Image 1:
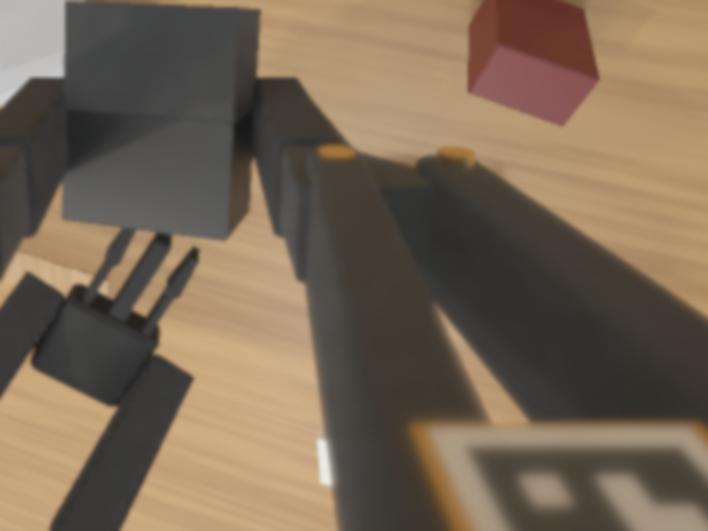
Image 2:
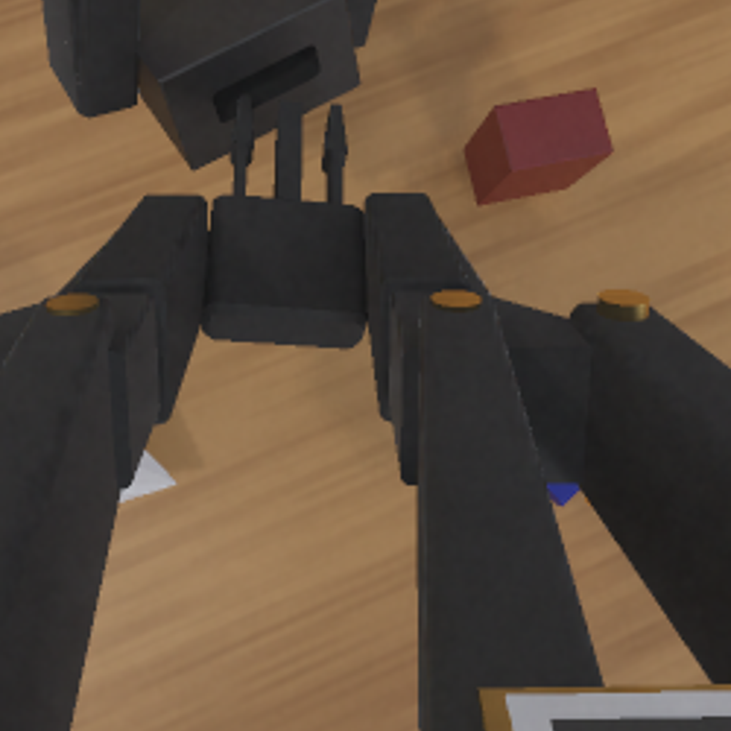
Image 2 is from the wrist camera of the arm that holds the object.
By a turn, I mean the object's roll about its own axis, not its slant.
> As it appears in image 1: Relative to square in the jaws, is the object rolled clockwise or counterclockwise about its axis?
Counterclockwise
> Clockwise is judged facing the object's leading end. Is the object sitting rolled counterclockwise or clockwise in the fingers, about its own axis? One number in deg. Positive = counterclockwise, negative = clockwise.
+8.6
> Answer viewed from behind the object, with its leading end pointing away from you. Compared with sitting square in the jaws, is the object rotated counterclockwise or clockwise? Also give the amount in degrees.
Clockwise, 8.6°
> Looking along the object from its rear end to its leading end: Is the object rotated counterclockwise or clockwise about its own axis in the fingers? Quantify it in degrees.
Clockwise, 8.6°
